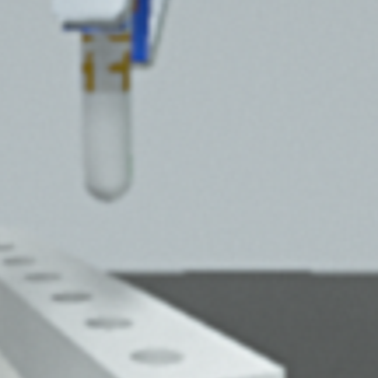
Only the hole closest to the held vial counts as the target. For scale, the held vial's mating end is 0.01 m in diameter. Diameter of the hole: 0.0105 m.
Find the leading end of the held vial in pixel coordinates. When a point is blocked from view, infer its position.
(108,201)

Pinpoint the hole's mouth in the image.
(109,323)

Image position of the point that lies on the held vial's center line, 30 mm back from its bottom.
(106,56)

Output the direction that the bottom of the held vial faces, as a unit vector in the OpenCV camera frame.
[-0.01, 0.89, 0.45]

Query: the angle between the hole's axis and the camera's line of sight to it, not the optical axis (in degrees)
74 degrees

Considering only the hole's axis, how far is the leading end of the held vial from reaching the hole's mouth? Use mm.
26.6 mm

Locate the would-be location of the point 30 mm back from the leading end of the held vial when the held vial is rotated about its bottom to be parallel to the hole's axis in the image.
(111,56)

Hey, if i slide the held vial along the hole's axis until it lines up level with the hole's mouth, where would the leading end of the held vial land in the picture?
(107,325)

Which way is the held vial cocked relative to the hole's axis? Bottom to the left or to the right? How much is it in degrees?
right, 2 degrees

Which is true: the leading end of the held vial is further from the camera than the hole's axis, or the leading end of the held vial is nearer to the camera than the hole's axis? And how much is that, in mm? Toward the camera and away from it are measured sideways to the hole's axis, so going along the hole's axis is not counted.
Can't tell exactly from this view: somewhere between 10.0 mm nearer and 2.0 mm further. A closer look or another angle would help.
